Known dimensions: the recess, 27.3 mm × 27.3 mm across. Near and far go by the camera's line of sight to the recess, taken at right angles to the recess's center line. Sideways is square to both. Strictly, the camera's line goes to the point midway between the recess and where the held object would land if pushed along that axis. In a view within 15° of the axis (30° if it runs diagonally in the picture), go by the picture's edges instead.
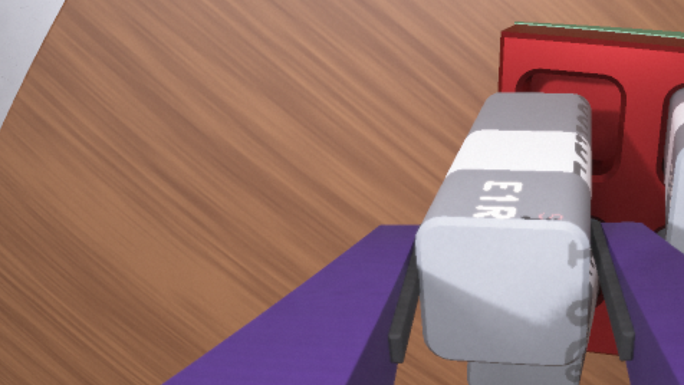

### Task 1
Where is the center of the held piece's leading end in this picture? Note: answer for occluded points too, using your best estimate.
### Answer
(537, 143)
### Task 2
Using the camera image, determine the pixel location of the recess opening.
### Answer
(568, 126)
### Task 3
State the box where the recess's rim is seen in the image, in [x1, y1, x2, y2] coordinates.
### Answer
[516, 72, 622, 179]
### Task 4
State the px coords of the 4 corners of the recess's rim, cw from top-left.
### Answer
(521, 72), (622, 81), (613, 179), (516, 168)
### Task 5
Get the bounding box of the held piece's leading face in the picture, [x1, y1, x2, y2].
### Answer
[487, 94, 587, 190]
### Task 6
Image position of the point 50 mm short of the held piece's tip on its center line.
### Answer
(516, 235)
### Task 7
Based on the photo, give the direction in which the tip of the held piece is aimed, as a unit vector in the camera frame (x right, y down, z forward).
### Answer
[0.11, -0.34, 0.94]
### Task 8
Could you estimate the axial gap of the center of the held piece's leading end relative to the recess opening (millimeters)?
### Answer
25 mm
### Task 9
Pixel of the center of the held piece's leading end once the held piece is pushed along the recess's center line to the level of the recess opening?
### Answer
(551, 120)
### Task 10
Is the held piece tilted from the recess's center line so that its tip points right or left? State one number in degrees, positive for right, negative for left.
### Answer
-6.6
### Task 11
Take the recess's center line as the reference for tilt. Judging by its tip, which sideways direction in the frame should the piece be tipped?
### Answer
Right
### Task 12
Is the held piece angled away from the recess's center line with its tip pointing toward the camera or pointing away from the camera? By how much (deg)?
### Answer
toward, 1.1 deg
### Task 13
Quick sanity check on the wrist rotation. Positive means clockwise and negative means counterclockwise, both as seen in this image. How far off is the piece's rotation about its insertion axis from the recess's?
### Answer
-3.1°
